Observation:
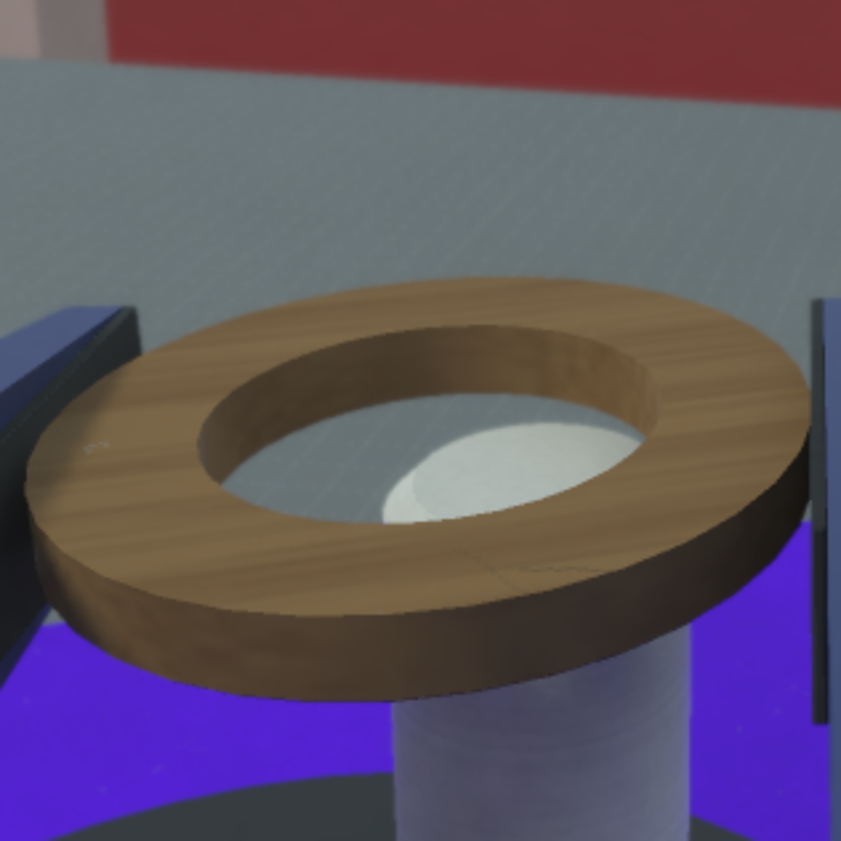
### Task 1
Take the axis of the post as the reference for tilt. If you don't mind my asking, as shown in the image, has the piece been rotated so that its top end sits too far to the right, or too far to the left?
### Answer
Its top end sits 2° too far to the left.
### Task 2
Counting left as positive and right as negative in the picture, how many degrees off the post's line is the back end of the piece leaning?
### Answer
2°
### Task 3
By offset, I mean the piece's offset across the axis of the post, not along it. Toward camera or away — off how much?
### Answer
3.3 mm toward the camera.
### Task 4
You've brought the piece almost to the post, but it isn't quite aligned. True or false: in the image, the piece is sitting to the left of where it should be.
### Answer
True
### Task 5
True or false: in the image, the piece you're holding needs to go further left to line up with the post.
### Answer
False
